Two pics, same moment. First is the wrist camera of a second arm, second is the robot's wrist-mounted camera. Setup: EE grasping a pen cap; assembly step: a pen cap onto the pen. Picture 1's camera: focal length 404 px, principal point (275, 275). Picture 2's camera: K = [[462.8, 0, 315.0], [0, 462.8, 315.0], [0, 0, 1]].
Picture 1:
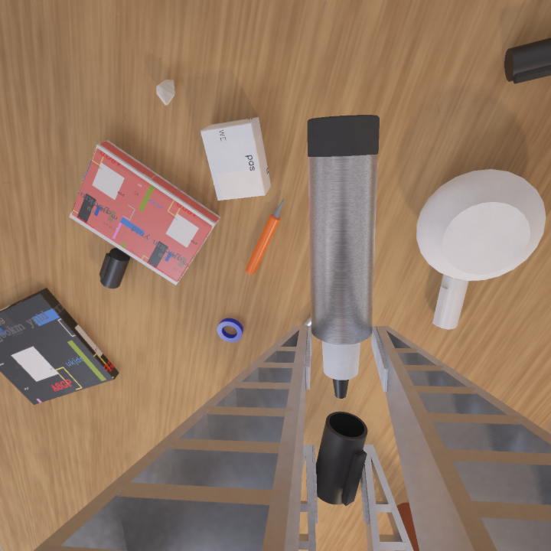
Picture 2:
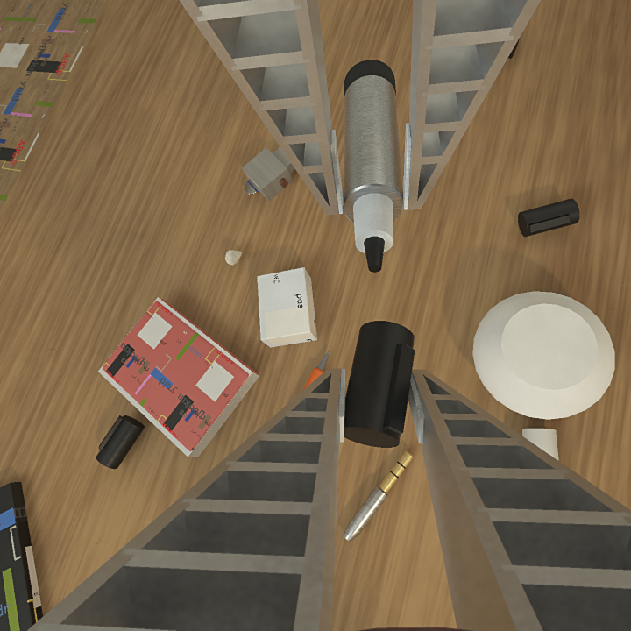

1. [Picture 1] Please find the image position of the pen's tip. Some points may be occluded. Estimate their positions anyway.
(340, 395)

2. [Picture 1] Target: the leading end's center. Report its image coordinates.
(346, 424)

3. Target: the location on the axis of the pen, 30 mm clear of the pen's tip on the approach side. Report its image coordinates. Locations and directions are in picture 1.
(340, 458)

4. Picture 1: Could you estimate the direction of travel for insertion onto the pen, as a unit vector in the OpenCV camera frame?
[-0.04, -0.95, -0.30]

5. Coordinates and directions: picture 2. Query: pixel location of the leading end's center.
(386, 334)

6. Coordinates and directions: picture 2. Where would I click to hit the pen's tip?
(375, 268)

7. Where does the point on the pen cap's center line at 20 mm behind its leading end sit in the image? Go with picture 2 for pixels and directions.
(376, 391)

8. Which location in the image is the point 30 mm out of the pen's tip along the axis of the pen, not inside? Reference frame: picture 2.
(377, 349)

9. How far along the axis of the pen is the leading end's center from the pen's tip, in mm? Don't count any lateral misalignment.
20.2 mm

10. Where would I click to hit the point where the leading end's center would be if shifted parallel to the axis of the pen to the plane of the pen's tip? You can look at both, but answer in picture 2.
(384, 282)

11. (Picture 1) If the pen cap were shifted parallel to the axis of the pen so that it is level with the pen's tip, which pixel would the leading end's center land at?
(347, 383)

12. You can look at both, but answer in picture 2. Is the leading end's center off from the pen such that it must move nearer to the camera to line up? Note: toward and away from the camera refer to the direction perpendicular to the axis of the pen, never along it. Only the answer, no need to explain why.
Yes

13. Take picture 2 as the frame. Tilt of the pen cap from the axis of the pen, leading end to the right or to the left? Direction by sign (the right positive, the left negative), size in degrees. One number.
+11

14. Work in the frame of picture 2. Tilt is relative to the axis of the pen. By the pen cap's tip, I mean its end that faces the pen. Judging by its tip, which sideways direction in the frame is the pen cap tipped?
Right

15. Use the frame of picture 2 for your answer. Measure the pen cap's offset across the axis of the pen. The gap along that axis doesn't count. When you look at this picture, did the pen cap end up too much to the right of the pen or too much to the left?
right

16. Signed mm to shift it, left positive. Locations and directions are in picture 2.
3.1 mm
